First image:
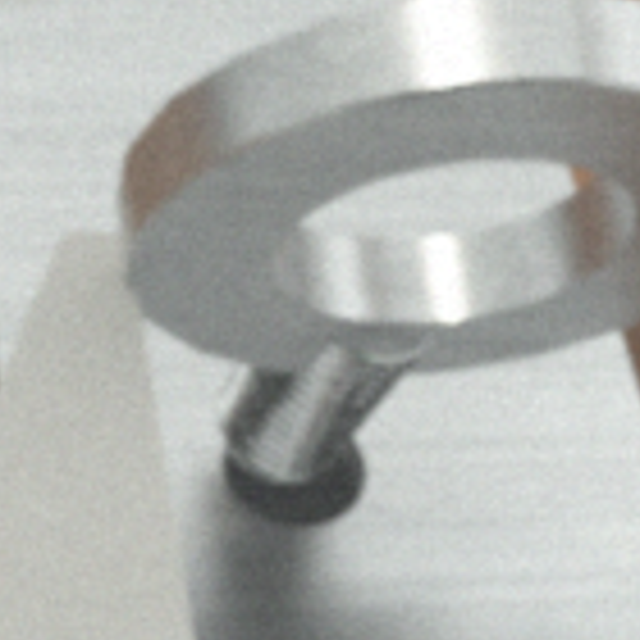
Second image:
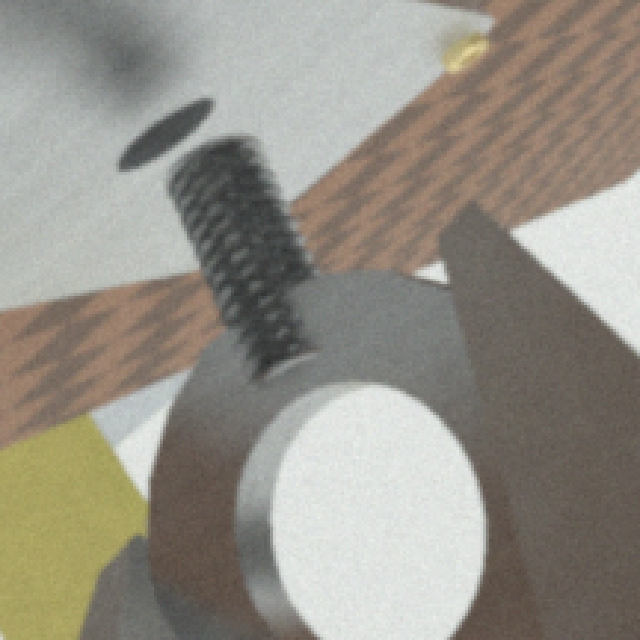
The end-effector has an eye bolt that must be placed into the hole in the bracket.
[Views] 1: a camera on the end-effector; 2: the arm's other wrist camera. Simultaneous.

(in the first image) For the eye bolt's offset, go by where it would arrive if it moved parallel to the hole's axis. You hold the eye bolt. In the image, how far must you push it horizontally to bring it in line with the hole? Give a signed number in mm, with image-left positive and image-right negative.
-2.0 mm
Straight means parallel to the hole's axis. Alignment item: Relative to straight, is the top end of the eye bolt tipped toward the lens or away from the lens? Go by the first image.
The top end is tipped 10.2° toward the lens.
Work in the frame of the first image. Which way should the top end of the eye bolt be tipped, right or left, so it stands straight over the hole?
It should be tipped left.
